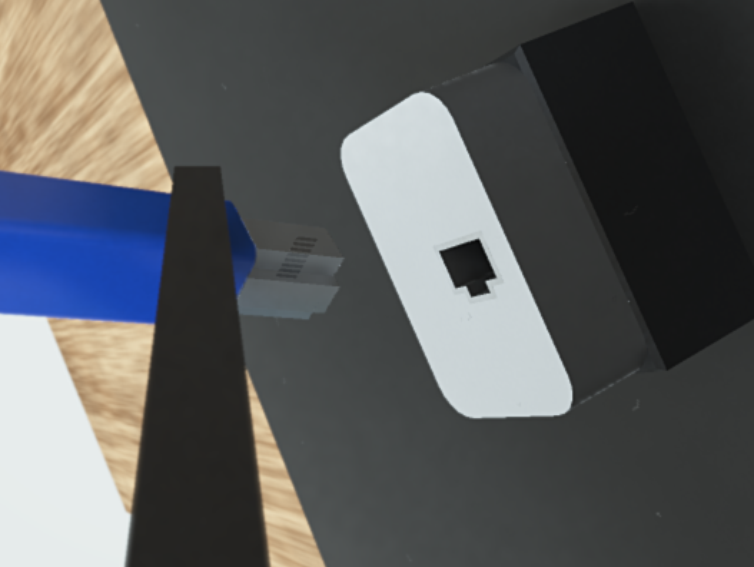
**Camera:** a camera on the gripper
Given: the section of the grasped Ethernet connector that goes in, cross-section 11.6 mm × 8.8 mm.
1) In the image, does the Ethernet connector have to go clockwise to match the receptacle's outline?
Yes.
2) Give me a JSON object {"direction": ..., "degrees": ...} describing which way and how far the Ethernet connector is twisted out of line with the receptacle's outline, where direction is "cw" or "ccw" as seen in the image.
{"direction": "ccw", "degrees": 38.3}
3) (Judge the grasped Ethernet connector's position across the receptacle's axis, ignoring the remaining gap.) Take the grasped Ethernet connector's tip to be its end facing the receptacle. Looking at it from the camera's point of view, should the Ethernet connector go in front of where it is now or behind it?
behind
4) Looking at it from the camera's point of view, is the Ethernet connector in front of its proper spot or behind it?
front
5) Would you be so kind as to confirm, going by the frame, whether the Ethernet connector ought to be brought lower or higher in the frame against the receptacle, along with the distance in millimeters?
Lower, 8 mm
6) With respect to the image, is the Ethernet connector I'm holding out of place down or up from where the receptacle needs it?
up
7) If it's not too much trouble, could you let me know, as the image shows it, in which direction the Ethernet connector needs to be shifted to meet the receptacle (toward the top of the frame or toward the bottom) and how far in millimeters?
Toward the bottom of the frame, 8 mm
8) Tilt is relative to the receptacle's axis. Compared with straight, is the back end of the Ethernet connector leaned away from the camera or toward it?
Toward the camera
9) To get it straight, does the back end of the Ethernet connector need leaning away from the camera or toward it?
Away from the camera
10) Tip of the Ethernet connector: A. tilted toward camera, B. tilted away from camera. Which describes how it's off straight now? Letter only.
B
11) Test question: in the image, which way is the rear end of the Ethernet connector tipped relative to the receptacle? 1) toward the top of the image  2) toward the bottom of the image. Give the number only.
1
